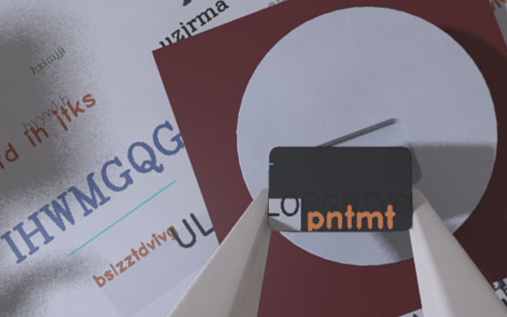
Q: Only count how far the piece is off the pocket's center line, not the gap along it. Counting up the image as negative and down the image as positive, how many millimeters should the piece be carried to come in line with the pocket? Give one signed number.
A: -10.6 mm
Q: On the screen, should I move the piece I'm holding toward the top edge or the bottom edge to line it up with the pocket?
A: top
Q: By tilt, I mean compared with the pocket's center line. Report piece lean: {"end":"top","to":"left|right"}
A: {"end":"top","to":"right"}
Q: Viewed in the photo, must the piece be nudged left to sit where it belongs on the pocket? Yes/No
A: No
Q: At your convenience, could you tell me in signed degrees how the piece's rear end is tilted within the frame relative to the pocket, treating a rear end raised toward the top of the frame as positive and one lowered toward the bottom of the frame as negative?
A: +4°
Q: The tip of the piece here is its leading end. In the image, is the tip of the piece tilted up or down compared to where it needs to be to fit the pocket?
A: down
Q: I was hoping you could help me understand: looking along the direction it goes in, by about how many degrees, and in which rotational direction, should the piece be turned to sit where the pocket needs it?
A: 20° counterclockwise
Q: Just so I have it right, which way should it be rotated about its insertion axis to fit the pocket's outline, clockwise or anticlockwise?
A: Anticlockwise
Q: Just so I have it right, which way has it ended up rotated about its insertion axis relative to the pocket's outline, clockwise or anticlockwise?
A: Clockwise
